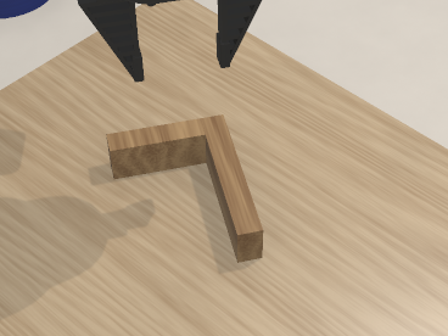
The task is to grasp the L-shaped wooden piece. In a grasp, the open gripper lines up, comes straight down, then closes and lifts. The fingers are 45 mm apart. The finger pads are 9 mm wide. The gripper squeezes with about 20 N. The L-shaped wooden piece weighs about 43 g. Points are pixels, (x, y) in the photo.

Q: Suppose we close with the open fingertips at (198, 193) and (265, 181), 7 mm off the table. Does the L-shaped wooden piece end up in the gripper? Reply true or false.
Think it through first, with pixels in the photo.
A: Way in: clear.
The fingers overlap it by 21 mm from their tips.
Width at the pads: 15 mm
Once gripped, the pads press on it head-on.
Weight: about 43 g
Center of mass: (201, 171), 19 mm horizontally from the middle of where it's gripped
The pads can hold that.
Answer: true
